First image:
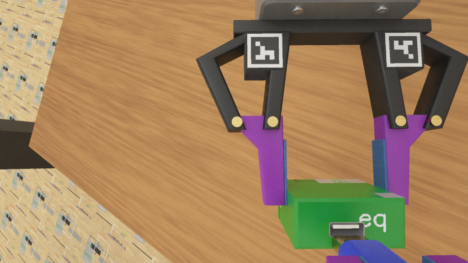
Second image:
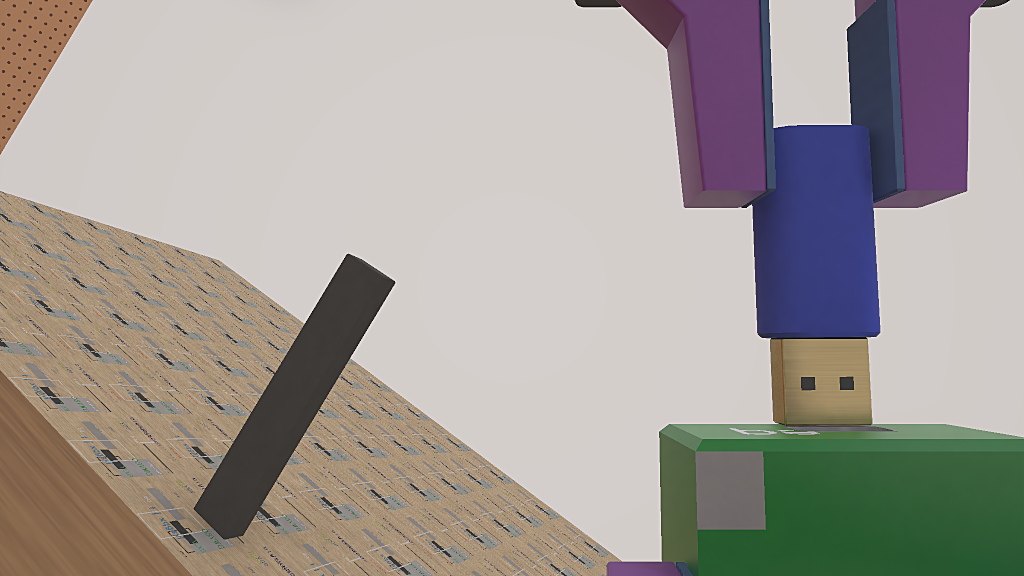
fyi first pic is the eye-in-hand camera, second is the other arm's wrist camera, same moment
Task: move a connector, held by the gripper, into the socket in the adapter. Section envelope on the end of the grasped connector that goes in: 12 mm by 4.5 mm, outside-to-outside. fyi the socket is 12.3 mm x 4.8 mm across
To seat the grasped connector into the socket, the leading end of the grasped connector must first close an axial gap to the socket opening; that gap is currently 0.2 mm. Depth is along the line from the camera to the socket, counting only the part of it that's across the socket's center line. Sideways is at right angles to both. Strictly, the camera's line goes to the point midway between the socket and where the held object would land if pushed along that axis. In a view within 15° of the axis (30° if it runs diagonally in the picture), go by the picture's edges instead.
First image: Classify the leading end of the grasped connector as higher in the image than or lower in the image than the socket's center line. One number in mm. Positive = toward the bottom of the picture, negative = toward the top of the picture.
4
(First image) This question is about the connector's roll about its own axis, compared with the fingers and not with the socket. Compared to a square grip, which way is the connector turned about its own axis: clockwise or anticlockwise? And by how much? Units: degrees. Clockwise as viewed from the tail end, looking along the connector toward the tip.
0°
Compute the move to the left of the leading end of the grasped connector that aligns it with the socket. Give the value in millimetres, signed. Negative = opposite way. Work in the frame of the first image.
0
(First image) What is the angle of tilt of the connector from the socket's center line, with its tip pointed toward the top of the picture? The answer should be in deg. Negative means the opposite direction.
0
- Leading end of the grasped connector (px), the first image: [347, 241]
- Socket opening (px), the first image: [346, 229]
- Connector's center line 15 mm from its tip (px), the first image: [365, 258]
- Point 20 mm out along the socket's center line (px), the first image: [371, 250]
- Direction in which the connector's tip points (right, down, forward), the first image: [0.00, 0.00, 1.00]
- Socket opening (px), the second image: [839, 428]
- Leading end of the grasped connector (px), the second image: [821, 424]
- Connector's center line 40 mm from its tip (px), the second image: [808, 143]
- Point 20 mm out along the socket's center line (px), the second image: [832, 278]
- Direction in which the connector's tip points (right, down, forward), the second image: [0.01, 1.00, -0.09]
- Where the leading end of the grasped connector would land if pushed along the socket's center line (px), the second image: [821, 425]
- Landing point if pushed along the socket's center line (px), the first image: [347, 241]
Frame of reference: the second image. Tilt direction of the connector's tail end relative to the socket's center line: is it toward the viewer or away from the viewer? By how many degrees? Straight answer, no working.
0°
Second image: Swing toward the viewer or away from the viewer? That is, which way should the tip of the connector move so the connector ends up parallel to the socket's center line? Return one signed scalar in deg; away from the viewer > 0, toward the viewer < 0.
0
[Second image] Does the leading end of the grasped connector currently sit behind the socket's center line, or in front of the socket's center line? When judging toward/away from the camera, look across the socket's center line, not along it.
Behind
